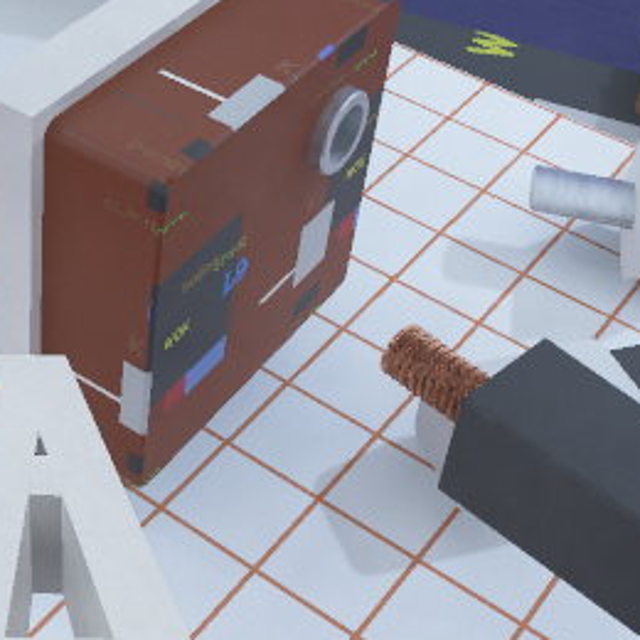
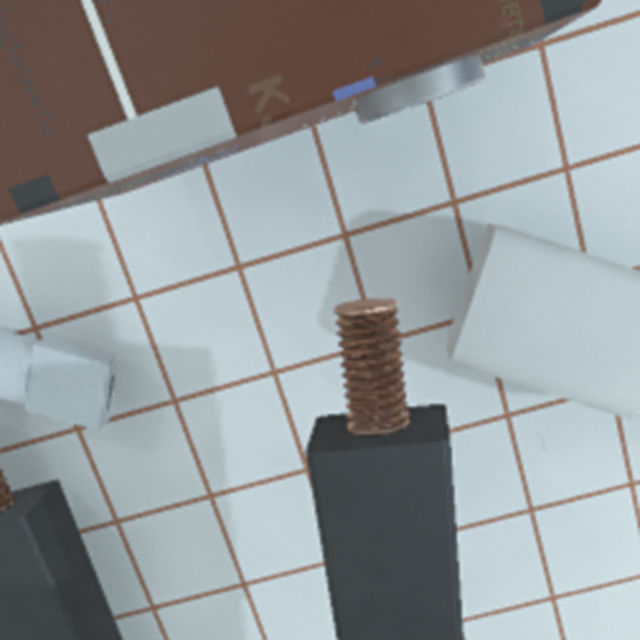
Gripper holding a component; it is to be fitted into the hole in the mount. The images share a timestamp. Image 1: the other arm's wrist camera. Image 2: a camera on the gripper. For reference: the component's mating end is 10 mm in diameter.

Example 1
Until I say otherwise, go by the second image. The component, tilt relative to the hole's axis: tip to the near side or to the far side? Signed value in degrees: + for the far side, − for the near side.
0
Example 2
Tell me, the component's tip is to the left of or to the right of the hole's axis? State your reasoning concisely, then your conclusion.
Tip at [365, 303], hole at [422, 103]
Gap along the axis ≈ 23.2 mm
Pushed straight in, it lands at [312, 144]
Its miss has a component of 116.2 px left
Scale that way ≈ 7.81 px/mm
Offset = 116.2 / 7.81 = 14.9 mm
So: left
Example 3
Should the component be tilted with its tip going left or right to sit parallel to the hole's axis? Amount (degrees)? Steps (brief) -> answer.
Tip at [365, 303]
50 mm back along its center line: [399, 604]
If it were straight, that would be at [460, 591]
The difference has a component of 61.8 px left
At about 5.95 px/mm, that's 61.8 / 5.95 = 10.4 mm
Its rear end leans asin(10.4 / 50) = 12° that way, so its tip points right
So: 12° left
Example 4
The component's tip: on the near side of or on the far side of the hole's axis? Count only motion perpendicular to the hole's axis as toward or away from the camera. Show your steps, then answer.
The second image: tip at [365, 303], hole at [422, 103]
The first image: tip at [399, 347], hole at [346, 134]
Let g be the gap along the axis, d the offset away from the second image's camera, and s the offset to the right in the second image
s ≈ -14.9 mm
In the second image it looks 23.4 mm out along the axis: 1.0 g + 0.01 d = 23.4
In the first image it looks 28.4 mm across the axis (down is positive): 0.82 d - 0.58 s = 28.4
Solving: g = 23.2 mm, d = 24.1 mm
So: far side
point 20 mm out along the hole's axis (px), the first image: [453, 181]
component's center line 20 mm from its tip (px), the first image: [496, 417]
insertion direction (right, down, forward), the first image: [-0.80, -0.42, 0.43]
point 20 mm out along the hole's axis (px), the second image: [470, 270]
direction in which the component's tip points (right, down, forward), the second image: [-0.11, -0.92, -0.37]
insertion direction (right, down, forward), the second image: [-0.31, -0.88, -0.36]
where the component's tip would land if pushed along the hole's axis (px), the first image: [280, 286]
